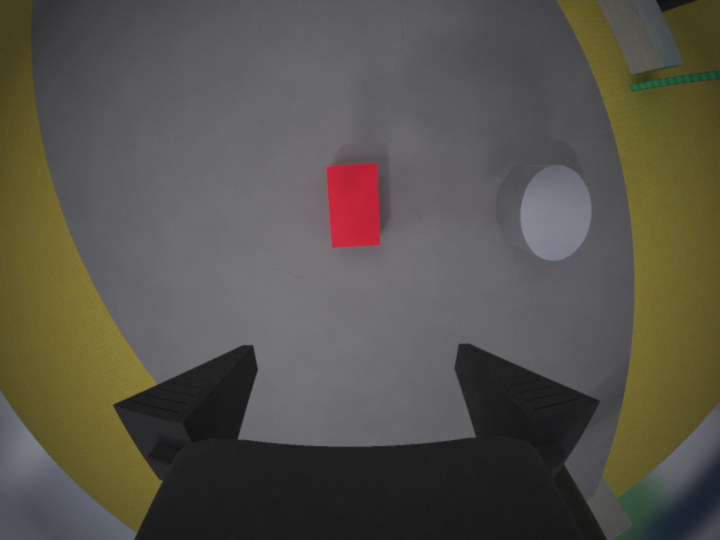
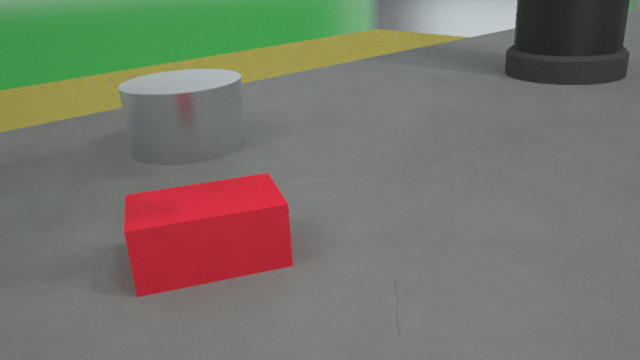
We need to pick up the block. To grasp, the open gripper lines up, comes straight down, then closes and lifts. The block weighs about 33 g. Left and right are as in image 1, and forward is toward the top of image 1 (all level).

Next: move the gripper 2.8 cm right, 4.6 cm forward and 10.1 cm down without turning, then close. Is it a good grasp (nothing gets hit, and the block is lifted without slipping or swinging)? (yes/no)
no

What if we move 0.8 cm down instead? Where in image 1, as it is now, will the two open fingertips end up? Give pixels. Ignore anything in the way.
[260, 347] and [451, 346]

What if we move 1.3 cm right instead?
[287, 359] and [485, 353]

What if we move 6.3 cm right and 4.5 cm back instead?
[411, 435] and [550, 413]

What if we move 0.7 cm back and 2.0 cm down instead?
[270, 346] and [441, 345]
